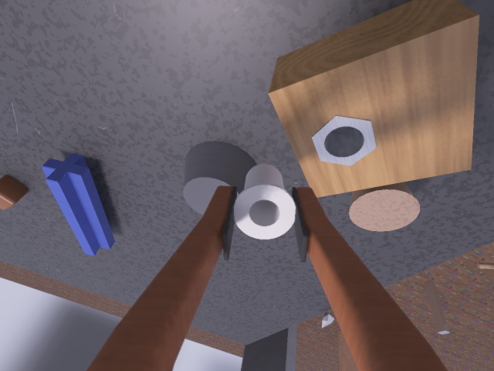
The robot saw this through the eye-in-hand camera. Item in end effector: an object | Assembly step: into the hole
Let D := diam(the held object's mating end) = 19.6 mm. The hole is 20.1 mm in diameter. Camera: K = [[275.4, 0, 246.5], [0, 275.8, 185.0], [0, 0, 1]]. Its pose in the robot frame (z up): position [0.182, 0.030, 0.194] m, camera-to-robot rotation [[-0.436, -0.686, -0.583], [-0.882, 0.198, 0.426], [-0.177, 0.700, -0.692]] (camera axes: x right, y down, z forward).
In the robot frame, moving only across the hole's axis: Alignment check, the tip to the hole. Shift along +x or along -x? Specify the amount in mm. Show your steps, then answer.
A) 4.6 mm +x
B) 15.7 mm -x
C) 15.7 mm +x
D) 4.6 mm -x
Move right ≈ 40.6 mm, along [-0.35, -0.94, 0.00]
Move to the far side ≈ -10.2 mm, along [-0.94, 0.35, 0.00]
x: 40.6 × -0.35 + -10.2 × -0.94 = -4.6 mm
Answer: D
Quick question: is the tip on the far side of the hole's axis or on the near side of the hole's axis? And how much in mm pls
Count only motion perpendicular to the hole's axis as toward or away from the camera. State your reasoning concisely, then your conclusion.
Tip at [263, 181], hole at [343, 142]
Gap along the axis ≈ 21.9 mm
Pushed straight in, it lands at [268, 155]
Its miss has a component of 14.7 px to the far side
Scale that way ≈ 1.44 px/mm
Offset = 14.7 / 1.44 = 10.2 mm
Answer: far side, 10.2 mm
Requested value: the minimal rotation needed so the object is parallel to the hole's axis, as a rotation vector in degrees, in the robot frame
[-15, -15, 0]
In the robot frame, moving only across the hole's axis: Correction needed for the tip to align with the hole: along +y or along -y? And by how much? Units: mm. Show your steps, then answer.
Move right ≈ 40.6 mm, along [-0.35, -0.94, 0.00]
Move to the far side ≈ -10.2 mm, along [-0.94, 0.35, 0.00]
y: 40.6 × -0.94 + -10.2 × 0.35 = -41.7 mm
Answer: -y, 41.7 mm
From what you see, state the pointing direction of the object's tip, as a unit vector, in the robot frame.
[-0.26, 0.26, -0.93]
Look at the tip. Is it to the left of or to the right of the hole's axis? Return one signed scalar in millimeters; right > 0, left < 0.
-40.6
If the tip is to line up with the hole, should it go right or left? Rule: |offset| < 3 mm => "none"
right
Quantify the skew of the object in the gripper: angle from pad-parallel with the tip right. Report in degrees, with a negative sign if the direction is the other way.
0
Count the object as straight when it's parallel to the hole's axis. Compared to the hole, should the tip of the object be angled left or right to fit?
Right.
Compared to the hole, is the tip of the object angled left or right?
Left.
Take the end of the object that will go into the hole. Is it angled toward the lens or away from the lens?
Away from the lens
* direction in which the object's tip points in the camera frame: [0.05, -0.42, 0.91]
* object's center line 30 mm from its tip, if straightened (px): [255, 226]
